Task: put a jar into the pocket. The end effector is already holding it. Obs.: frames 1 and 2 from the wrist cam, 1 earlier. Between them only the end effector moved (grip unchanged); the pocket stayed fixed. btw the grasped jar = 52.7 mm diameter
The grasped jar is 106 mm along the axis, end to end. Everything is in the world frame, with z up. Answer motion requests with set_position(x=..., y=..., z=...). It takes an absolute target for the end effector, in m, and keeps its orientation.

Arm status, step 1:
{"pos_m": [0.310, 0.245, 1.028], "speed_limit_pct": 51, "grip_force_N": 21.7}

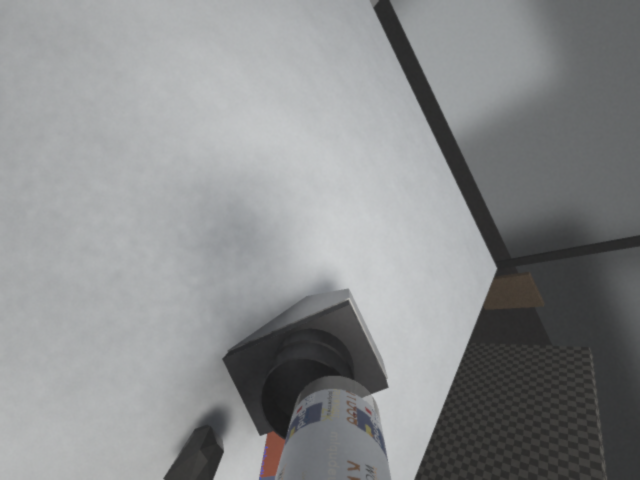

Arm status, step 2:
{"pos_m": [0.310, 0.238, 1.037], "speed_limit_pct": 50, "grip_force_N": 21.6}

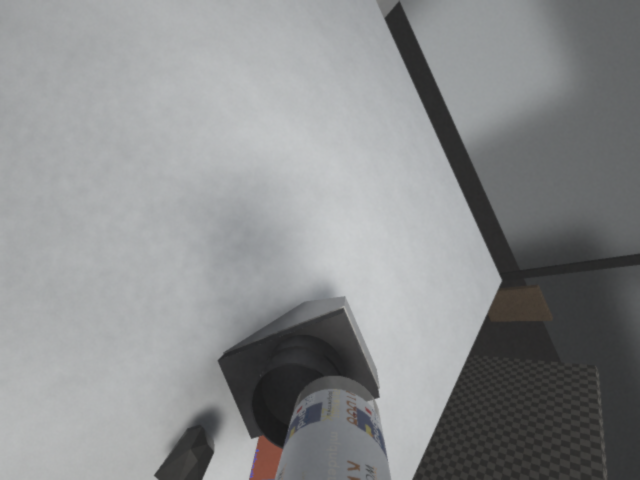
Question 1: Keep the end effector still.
set_position(x=0.310, y=0.238, z=1.037)

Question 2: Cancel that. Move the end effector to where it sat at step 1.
set_position(x=0.310, y=0.245, z=1.028)
